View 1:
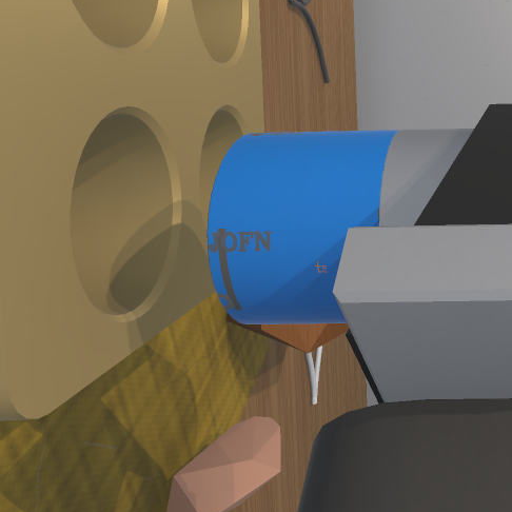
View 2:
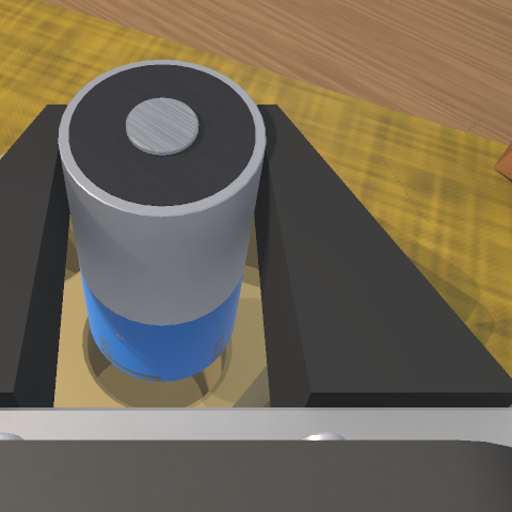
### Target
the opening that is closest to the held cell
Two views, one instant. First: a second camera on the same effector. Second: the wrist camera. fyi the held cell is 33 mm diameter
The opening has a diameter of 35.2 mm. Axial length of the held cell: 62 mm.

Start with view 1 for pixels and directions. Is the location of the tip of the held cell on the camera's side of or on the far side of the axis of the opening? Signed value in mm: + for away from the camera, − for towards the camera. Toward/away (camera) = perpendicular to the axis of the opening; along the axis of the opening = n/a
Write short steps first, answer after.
View 1: tip at (254, 227), opening at (134, 212)
View 2: tip at (162, 308), opening at (157, 338)
Let g be the gap along the axis, d the offset away from view 1's camera, and s the offset downward in view 1
s ≈ 3.0 mm
In view 1 it looks 17.9 mm out along the axis: 0.9 g + 0.44 d - 0.01 s = 17.9
In view 2 it looks -0.1 mm across the axis (right is positive): 0.68 d + 0.73 s = -0.1
Solving: g = 21.6 mm, d = -3.4 mm
Final answer: -3.4
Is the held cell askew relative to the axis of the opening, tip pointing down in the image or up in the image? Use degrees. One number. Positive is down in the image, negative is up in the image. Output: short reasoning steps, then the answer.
Tip at (254, 227)
20 mm back along its center line: (368, 225)
If it were straight, that would be at (371, 224)
The difference has a component of 0.8 px down in the image
At about 5.72 px/mm, that's 0.8 / 5.72 = 0.1 mm
Its back end leans asin(0.1 / 20) = 0° that way
Final answer: 0
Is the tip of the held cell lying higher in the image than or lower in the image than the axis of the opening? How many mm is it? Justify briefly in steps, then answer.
Tip at (254, 227), opening at (134, 212)
Gap along the axis ≈ 21.6 mm
Pushed straight in, it lands at (124, 230)
Its miss has a component of 17.4 px down in the image
Scale that way ≈ 5.77 px/mm
Offset = 17.4 / 5.77 = 3.0 mm
Final answer: lower, 3.0 mm
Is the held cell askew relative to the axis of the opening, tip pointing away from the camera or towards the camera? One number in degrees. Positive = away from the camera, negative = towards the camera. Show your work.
If it were straight, the held cell would be seen about 72° from end-on
It's seen about 66° from end-on
Its back end leans 72 - 66 = 6° towards the camera, so its tip points away from the camera
Final answer: 6
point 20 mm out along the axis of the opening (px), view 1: (251, 210)
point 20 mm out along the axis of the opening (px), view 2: (164, 294)
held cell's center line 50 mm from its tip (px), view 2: (162, 170)
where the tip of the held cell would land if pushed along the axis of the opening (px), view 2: (154, 355)
